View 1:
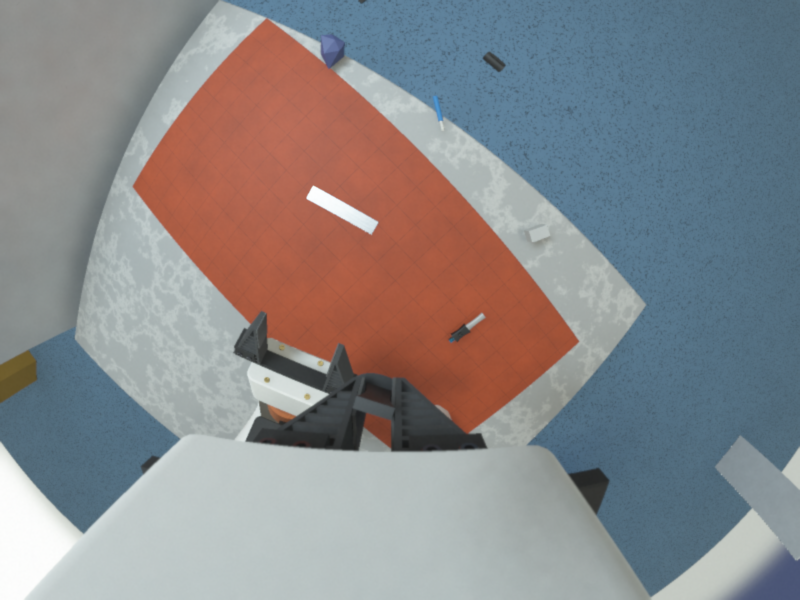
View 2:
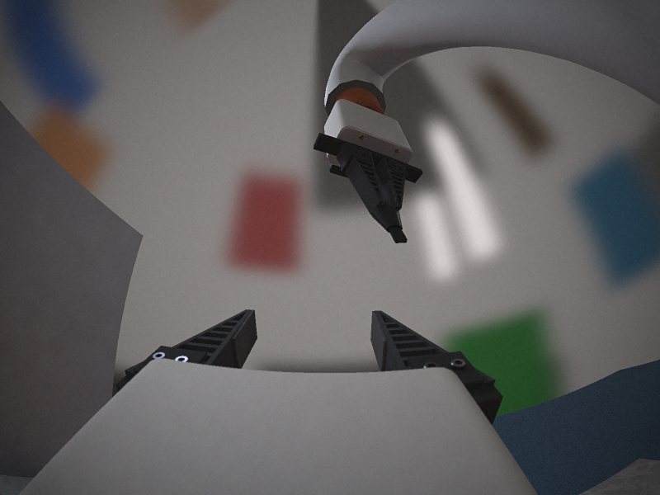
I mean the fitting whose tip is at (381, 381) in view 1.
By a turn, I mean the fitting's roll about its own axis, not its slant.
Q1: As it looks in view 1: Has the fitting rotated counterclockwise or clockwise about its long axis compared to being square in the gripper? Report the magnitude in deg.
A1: Clockwise, 18 degrees
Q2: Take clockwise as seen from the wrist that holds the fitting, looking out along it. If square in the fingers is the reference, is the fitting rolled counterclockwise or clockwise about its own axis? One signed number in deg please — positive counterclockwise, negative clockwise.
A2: -18
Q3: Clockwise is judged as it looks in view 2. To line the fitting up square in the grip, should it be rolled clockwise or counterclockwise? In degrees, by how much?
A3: Clockwise, 18 degrees
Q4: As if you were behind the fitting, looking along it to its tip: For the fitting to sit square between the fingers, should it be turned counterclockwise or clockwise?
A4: Counterclockwise
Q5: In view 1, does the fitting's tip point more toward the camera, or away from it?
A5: Away
